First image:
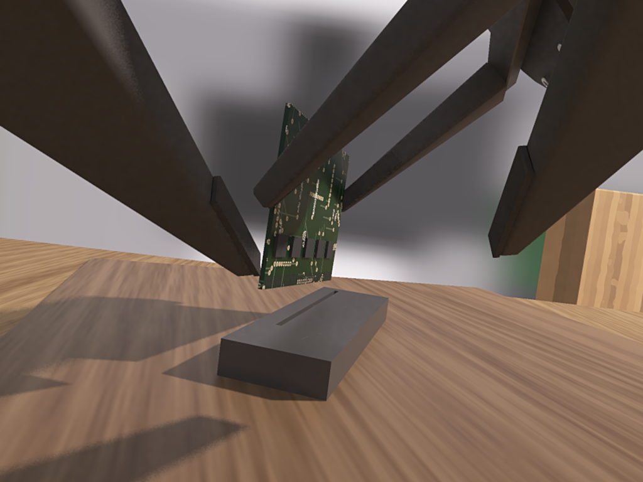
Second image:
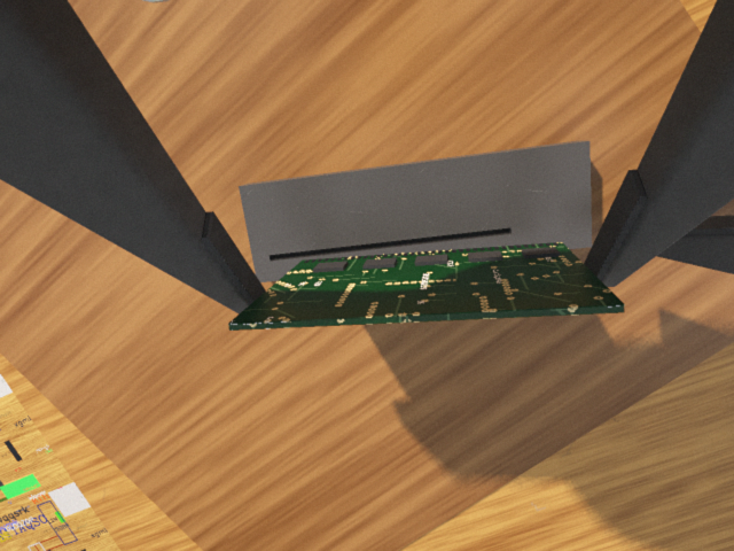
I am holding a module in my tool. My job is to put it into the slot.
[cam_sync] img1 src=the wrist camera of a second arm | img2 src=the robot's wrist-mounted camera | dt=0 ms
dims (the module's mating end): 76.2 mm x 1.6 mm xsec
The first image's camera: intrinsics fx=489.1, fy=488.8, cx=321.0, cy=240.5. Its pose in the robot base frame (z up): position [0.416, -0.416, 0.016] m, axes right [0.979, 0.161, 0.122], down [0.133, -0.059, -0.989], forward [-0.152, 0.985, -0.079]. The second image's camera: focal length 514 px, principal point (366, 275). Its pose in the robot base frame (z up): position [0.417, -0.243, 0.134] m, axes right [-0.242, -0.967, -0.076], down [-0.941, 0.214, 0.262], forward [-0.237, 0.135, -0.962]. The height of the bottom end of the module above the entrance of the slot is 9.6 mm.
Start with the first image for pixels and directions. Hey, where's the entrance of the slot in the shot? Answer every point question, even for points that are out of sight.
(313, 304)
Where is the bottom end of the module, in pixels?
(301, 283)
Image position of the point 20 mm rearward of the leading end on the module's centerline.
(309, 230)
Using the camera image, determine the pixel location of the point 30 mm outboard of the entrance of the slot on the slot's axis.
(322, 229)
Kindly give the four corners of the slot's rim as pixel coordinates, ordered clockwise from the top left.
(276, 323), (334, 291), (338, 291), (282, 324)
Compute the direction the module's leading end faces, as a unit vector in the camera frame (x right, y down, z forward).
[-0.15, 0.99, 0.00]
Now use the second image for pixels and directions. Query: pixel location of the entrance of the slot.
(387, 244)
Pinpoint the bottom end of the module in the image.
(426, 254)
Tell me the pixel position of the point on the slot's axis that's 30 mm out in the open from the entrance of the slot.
(382, 268)
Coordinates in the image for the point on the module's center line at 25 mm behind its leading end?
(421, 276)
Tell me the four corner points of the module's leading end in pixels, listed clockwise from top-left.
(307, 259), (555, 242), (555, 247), (308, 264)
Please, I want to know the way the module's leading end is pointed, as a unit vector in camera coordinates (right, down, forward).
[0.16, -0.26, 0.95]
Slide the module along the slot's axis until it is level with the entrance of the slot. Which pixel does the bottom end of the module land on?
(425, 247)
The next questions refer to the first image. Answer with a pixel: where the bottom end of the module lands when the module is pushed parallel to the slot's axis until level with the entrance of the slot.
(298, 309)
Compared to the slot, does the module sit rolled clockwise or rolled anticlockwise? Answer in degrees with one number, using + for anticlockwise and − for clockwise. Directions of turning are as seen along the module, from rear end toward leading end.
-1
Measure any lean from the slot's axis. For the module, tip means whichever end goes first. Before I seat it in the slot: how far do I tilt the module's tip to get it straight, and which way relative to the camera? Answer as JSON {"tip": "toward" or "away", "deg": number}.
{"tip": "away", "deg": 4}
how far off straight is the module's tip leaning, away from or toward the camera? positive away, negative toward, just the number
-4°
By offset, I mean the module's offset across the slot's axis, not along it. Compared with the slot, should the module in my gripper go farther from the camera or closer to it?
It should go farther from the camera.
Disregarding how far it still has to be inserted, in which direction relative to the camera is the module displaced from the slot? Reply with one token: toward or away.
toward
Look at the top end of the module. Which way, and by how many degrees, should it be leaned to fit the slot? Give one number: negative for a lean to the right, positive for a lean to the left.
+2°
